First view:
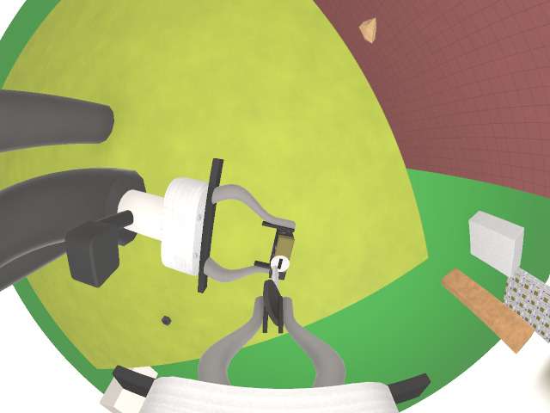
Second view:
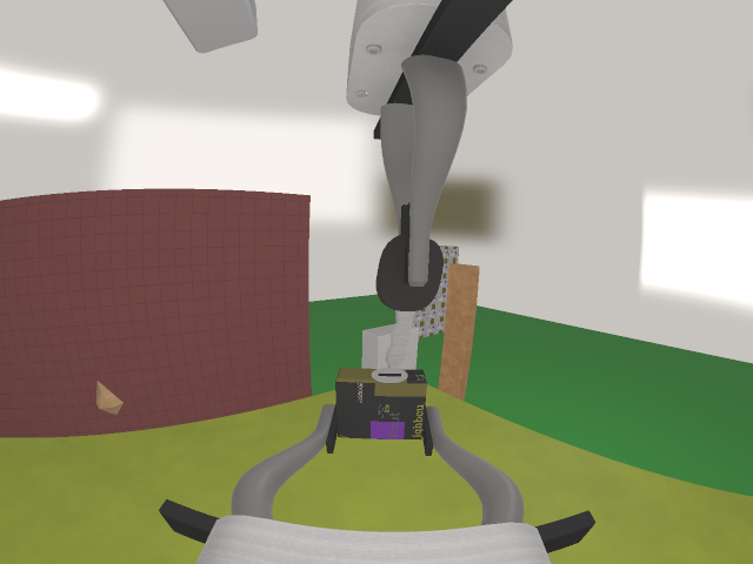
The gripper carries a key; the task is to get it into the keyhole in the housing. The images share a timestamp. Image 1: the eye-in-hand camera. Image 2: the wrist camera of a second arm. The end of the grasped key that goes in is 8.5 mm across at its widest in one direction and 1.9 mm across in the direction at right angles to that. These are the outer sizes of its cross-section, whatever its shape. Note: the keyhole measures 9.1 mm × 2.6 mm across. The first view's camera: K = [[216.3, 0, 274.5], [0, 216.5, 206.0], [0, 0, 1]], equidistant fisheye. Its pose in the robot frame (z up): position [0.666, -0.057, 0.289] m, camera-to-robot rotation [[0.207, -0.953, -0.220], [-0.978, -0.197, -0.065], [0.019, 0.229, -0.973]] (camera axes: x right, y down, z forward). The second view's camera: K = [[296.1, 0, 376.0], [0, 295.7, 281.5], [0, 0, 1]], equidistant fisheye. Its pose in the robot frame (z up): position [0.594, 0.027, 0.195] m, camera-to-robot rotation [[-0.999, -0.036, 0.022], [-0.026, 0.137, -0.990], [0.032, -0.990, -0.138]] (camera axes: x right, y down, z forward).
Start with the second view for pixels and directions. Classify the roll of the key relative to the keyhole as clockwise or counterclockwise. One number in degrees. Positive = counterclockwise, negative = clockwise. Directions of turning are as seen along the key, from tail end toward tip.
+33
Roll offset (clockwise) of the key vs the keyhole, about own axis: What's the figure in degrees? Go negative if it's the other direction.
-33
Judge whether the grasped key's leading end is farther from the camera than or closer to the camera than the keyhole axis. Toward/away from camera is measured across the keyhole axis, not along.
Closer
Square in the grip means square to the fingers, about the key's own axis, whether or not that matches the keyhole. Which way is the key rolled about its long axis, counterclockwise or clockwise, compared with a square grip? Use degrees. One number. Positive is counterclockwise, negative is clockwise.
+23
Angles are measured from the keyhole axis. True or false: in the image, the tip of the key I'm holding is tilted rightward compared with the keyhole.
False
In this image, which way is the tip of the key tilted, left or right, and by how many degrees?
Left, 9 degrees
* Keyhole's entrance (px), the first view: x=280, y=263
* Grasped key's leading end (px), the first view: x=275, y=266
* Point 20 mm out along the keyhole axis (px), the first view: x=281, y=277
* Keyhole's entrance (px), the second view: x=389, y=375
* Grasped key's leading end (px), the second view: x=392, y=367
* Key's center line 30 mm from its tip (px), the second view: x=408, y=291
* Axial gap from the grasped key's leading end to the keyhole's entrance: 0.0049 m
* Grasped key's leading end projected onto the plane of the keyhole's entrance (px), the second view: x=391, y=379
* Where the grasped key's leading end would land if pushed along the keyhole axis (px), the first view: x=275, y=263
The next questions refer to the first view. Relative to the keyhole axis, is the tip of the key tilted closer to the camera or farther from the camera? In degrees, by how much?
Closer, 9°
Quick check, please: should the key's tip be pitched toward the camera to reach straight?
No
